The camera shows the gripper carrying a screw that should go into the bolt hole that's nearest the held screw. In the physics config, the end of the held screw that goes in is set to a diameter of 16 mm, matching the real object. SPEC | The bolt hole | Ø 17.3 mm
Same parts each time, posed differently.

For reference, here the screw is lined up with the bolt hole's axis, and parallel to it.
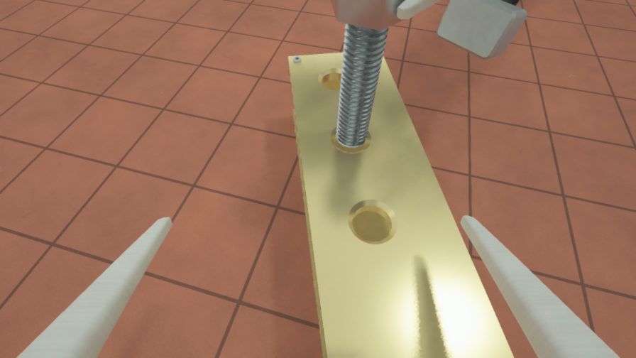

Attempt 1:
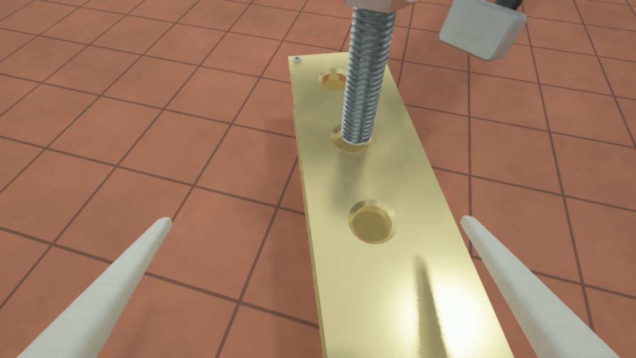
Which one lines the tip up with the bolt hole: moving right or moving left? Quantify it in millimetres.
2.2 mm left
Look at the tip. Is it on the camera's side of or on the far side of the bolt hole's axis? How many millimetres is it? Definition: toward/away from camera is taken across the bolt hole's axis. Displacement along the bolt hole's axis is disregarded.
0.3 mm to the camera's side
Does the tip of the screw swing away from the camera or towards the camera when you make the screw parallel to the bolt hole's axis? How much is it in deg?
4° away
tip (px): (355, 135)

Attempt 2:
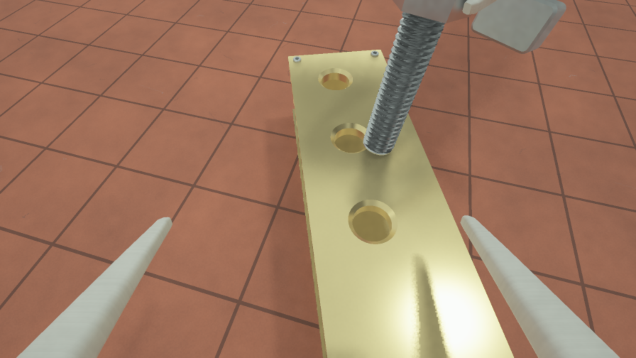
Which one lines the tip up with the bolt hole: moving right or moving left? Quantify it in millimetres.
14.2 mm left
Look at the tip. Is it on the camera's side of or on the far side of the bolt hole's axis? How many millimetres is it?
2.9 mm to the camera's side
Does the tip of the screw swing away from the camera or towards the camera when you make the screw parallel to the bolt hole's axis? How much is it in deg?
8° away
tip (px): (377, 145)

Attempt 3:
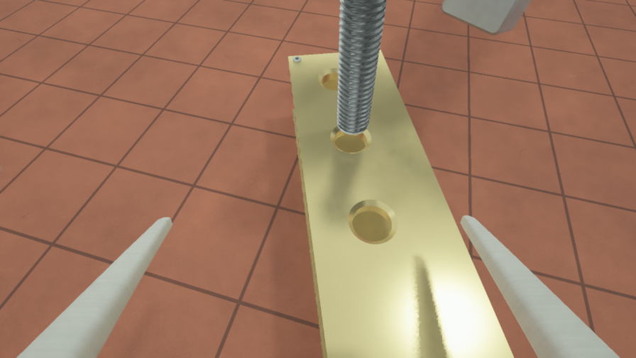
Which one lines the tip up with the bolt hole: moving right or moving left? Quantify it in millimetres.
0.1 mm right
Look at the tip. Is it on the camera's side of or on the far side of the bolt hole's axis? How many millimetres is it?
0.1 mm to the far side
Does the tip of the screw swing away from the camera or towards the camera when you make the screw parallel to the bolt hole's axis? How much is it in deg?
0°
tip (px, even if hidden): (352, 124)

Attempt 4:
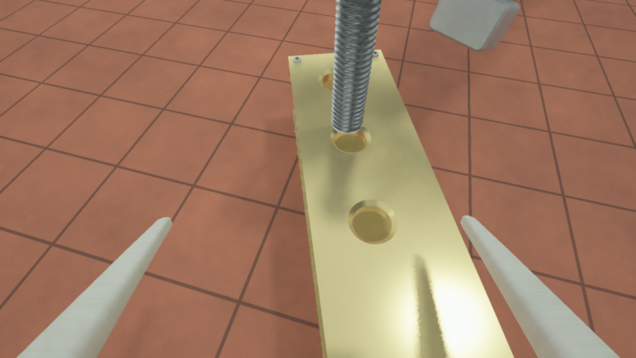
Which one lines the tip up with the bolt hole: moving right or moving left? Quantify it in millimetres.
3.1 mm right
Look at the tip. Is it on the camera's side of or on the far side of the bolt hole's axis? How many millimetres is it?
1.4 mm to the far side
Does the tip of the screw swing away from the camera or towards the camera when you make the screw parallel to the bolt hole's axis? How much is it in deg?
1° away
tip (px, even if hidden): (346, 123)

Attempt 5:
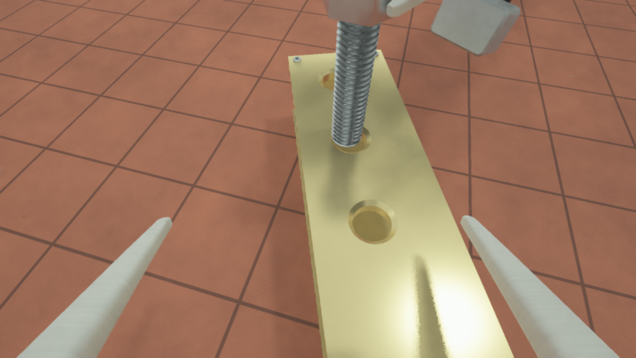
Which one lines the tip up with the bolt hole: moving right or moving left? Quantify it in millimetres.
2.4 mm right
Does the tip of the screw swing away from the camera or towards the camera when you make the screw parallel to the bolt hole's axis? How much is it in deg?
1° away
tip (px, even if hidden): (346, 136)

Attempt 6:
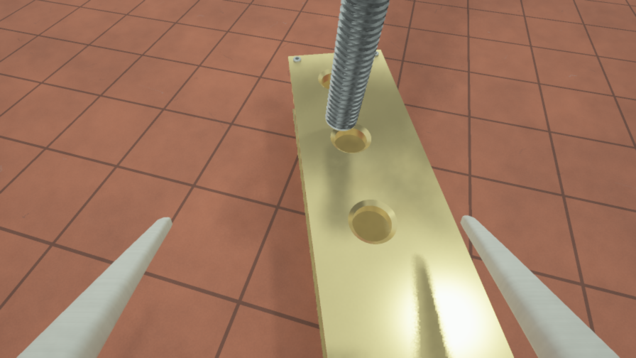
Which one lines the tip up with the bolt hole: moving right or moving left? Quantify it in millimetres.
6.0 mm right
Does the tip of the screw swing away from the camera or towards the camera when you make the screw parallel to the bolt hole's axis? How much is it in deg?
3° towards
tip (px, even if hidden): (341, 119)

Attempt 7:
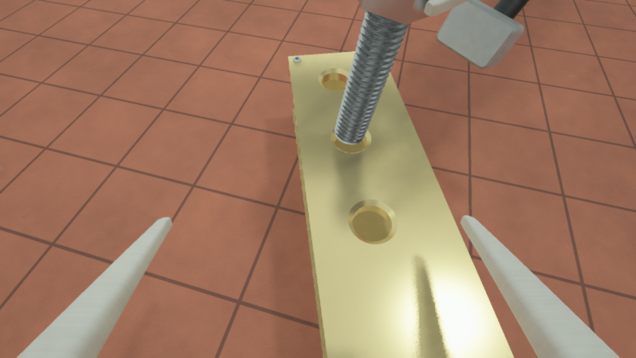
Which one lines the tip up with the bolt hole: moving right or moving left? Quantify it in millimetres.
1.2 mm right
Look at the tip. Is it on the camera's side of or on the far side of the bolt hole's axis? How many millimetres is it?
1.6 mm to the camera's side
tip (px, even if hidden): (349, 133)
